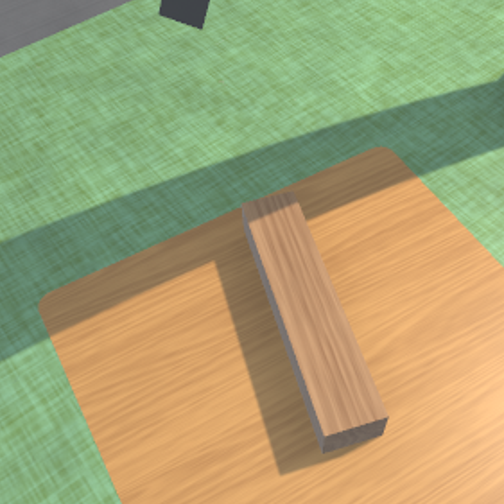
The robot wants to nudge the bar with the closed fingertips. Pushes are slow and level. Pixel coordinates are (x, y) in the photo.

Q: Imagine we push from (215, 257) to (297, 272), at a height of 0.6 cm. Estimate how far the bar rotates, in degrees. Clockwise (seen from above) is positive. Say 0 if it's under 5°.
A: 27
